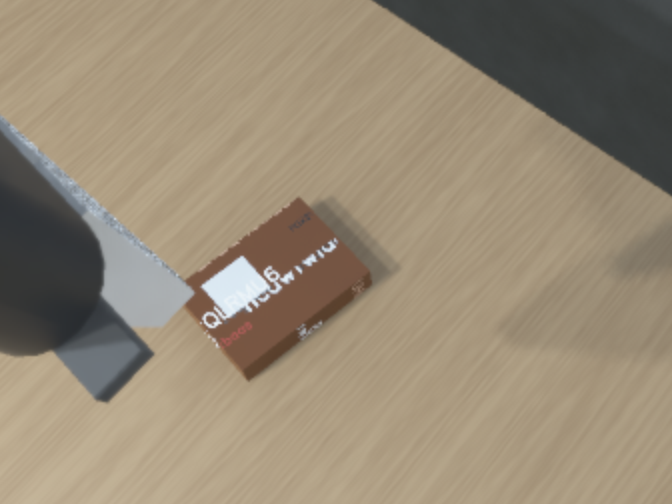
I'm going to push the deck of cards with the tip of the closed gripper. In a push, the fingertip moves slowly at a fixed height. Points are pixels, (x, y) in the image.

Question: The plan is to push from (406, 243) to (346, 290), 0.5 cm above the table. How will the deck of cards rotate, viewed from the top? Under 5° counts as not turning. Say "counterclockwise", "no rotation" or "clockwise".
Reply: clockwise

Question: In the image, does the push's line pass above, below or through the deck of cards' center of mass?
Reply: Below it

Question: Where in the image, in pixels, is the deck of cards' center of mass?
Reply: (274, 287)

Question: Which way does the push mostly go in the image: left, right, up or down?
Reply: left
